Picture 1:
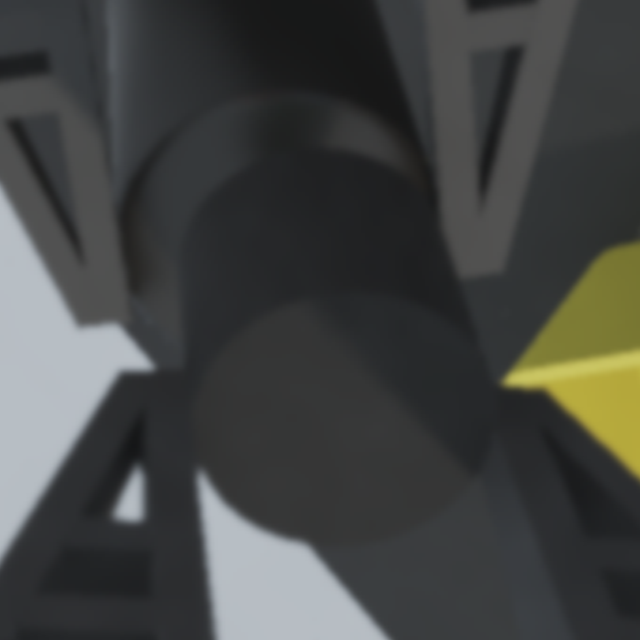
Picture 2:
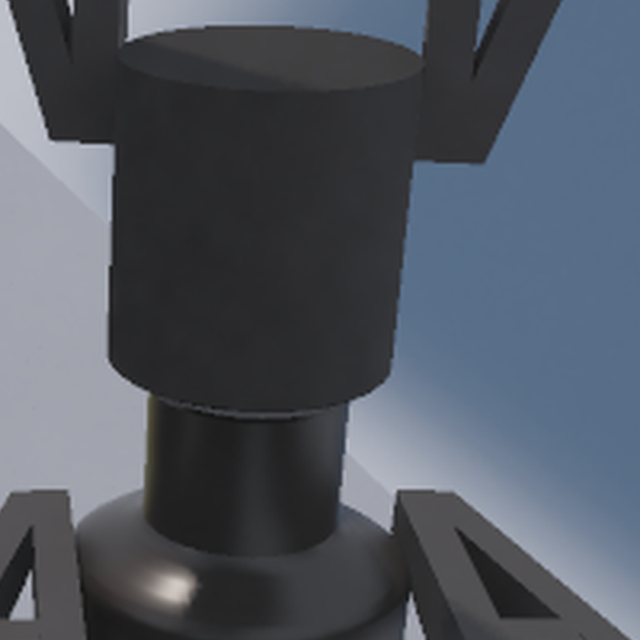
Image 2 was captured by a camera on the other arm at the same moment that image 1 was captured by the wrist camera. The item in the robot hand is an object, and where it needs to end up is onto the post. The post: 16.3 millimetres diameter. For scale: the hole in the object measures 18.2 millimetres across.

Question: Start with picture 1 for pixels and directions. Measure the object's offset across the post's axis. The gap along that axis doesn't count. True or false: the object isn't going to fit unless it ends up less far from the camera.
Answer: False
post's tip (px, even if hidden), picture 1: [295, 327]
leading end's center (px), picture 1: [311, 267]
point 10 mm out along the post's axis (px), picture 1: [306, 391]
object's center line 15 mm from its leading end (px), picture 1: [331, 365]
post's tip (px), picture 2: [249, 380]
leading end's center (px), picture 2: [247, 359]
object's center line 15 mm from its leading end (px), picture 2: [261, 166]
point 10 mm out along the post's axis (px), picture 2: [258, 262]
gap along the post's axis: 5.1 mm
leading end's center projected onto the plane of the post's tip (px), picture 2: [243, 421]
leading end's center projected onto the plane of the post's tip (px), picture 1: [305, 237]
